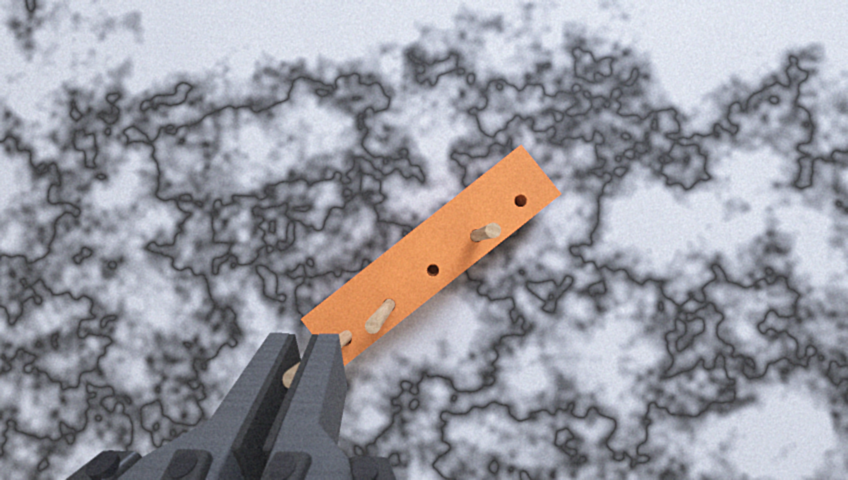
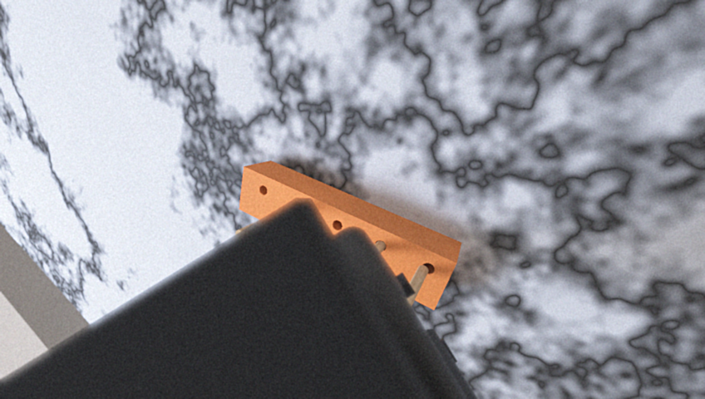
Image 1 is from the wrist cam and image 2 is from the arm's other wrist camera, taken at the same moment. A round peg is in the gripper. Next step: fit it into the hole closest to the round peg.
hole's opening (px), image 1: (345, 339)
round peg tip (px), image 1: (346, 335)
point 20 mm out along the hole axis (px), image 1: (331, 353)
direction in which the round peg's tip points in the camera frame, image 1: [0.02, 0.08, 1.00]
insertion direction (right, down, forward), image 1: [0.03, 0.03, 1.00]
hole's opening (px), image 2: (428, 268)
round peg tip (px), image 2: (423, 269)
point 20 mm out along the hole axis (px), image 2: (418, 292)
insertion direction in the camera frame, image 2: [0.42, -0.26, 0.87]
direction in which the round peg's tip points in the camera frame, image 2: [0.46, -0.28, 0.84]
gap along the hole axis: 1.1 mm
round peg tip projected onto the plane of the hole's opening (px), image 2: (423, 268)
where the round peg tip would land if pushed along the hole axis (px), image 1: (347, 335)
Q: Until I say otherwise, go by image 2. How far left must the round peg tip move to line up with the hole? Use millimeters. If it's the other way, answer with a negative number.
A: -1.8
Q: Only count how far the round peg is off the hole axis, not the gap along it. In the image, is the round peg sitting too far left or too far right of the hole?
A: Left
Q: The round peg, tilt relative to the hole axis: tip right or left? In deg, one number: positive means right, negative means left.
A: 2
